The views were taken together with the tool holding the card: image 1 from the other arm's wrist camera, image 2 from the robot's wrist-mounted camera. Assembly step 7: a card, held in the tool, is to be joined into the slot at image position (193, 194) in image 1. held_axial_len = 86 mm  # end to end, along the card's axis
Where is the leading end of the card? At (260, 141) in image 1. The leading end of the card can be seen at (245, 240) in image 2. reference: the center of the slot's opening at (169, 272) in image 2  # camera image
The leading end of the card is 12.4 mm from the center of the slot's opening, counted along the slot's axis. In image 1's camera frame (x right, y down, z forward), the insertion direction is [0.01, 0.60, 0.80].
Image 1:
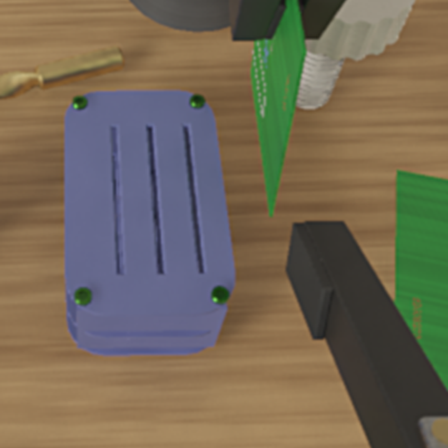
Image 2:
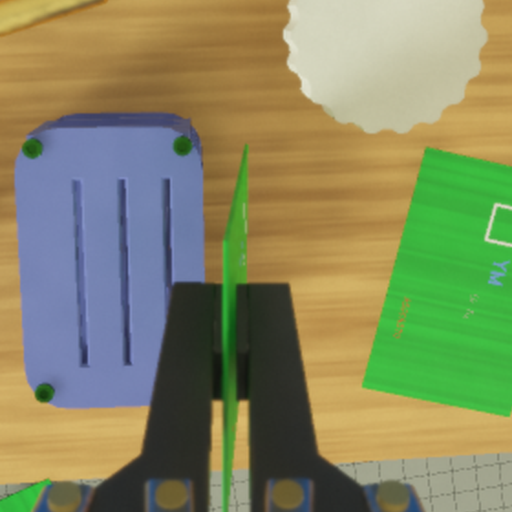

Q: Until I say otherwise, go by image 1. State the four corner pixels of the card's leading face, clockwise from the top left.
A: (250, 77), (253, 77), (271, 213), (268, 213)
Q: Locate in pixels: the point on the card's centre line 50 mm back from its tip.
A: (275, 50)
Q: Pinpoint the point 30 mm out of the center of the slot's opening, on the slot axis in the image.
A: (204, 144)
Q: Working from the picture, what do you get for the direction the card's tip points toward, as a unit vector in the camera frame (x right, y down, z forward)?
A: [0.11, 0.56, 0.82]
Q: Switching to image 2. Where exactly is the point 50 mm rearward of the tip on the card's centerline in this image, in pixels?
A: (235, 310)
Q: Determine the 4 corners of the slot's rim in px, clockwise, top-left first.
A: (164, 181), (169, 181), (173, 359), (168, 360)
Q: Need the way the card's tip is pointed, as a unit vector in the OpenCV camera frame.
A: [0.03, -0.19, 0.98]
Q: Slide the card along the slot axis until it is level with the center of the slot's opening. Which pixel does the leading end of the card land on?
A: (243, 229)
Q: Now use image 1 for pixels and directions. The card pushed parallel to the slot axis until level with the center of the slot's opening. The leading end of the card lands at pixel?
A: (254, 161)
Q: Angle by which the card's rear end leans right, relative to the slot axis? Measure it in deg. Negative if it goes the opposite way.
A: -4.4
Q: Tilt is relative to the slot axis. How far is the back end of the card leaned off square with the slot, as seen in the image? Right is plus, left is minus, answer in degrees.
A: -4.4°
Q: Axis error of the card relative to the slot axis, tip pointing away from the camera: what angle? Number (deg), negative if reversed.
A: 3.8
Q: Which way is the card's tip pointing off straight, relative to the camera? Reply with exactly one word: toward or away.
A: away
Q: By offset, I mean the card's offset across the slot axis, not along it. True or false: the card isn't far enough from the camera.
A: False
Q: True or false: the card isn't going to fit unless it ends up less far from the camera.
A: True
